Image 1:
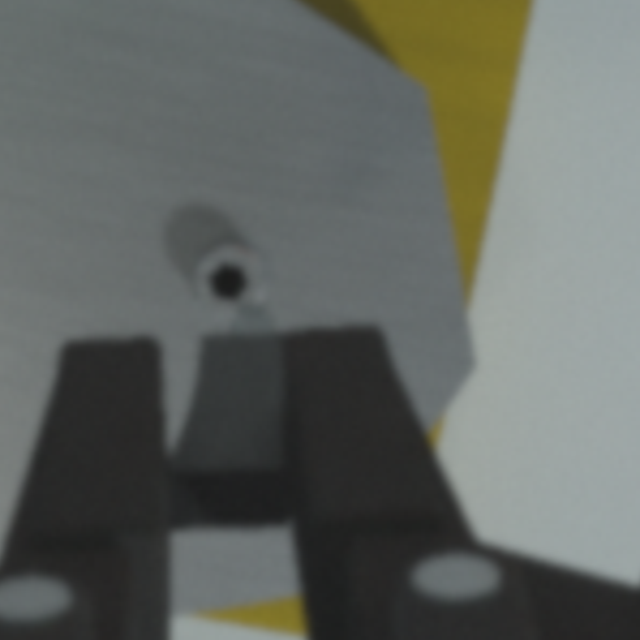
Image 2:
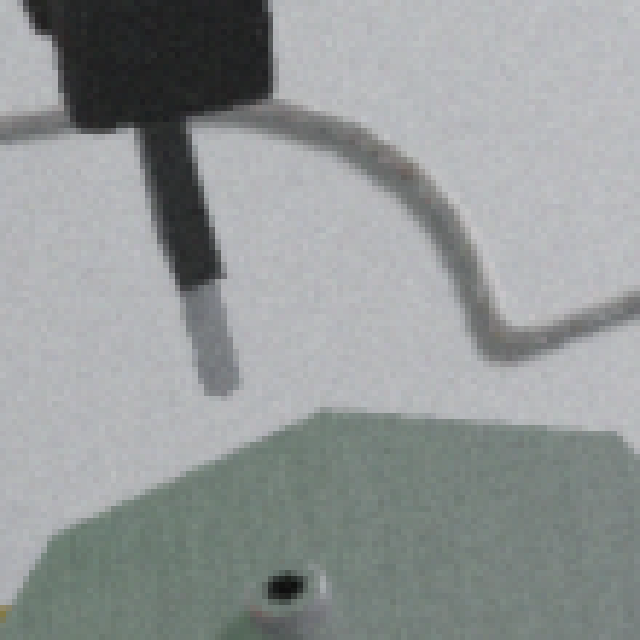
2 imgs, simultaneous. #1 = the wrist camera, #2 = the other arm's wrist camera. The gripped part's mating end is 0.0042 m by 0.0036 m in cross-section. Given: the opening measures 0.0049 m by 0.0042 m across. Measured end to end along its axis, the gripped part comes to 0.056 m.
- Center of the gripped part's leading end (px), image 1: (253, 319)
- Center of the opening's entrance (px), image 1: (228, 282)
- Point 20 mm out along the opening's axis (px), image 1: (228, 315)
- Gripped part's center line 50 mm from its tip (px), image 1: (229, 474)
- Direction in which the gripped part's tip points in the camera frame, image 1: [0.07, -0.07, 1.00]
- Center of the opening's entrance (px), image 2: (285, 587)
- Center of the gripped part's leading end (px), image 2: (220, 384)
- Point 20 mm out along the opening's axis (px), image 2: (242, 437)
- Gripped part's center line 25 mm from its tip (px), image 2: (169, 168)
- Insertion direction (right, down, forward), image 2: [0.24, 0.66, 0.71]
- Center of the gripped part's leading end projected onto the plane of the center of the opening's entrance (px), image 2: (275, 573)
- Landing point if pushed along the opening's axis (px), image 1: (251, 277)
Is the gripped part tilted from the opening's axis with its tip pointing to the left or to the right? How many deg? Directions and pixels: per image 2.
Left, 2°
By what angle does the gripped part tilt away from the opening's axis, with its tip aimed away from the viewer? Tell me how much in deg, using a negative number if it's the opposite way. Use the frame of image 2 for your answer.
3
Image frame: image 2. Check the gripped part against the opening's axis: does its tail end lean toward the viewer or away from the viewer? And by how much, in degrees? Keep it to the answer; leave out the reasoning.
Toward, 3°
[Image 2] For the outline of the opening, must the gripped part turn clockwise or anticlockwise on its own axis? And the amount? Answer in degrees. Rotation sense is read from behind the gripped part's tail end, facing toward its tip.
Hard to tell from this view: somewhere between 23° clockwise and 5° anticlockwise. A closer look or another angle would help.
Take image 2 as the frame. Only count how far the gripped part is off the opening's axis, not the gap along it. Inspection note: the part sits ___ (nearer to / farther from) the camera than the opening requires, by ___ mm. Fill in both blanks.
Farther from, 2.5 mm
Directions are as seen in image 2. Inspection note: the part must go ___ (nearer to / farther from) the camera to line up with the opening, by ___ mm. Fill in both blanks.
Nearer to, 2.5 mm
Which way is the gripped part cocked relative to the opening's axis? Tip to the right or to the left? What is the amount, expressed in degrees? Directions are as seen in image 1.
Right, 3°
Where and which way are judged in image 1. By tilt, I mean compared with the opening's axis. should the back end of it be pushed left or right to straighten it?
right
